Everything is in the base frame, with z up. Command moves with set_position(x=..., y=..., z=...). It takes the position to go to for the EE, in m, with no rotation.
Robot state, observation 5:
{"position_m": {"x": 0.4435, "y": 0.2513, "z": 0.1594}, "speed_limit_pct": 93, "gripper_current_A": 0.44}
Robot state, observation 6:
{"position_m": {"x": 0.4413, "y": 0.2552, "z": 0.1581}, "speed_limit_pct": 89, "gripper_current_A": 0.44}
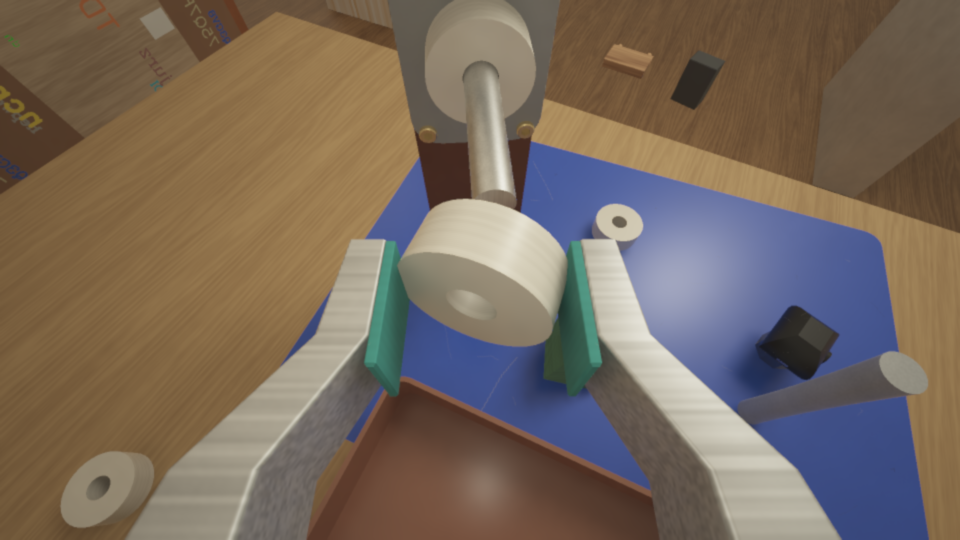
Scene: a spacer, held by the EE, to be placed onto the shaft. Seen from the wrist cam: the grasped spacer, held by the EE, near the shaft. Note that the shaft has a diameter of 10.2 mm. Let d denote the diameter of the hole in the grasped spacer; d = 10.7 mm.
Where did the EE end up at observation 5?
{"x": 0.4435, "y": 0.2513, "z": 0.1594}

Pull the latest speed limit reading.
89%
